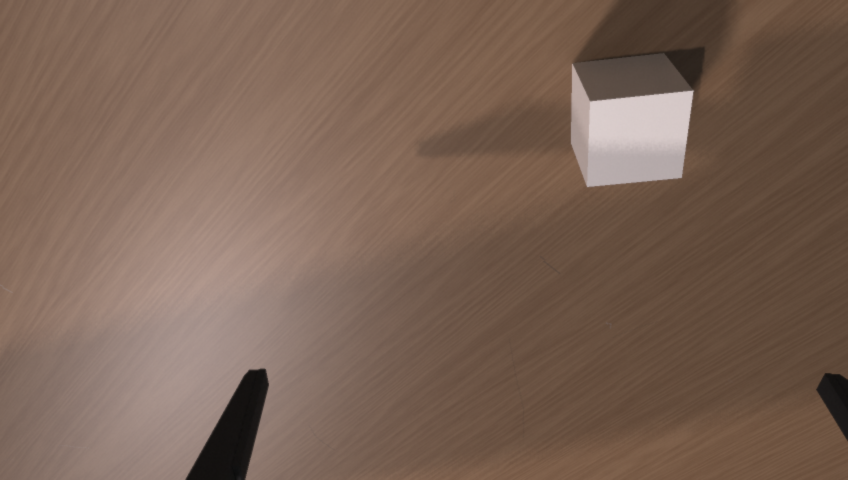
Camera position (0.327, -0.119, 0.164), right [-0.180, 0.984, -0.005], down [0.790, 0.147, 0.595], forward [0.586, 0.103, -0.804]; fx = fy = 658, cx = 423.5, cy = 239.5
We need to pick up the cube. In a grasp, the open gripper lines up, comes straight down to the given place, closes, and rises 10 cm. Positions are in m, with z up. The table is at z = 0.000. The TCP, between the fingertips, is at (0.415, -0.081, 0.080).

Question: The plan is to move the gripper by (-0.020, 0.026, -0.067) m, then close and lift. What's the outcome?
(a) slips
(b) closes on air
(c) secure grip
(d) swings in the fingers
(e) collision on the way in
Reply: c
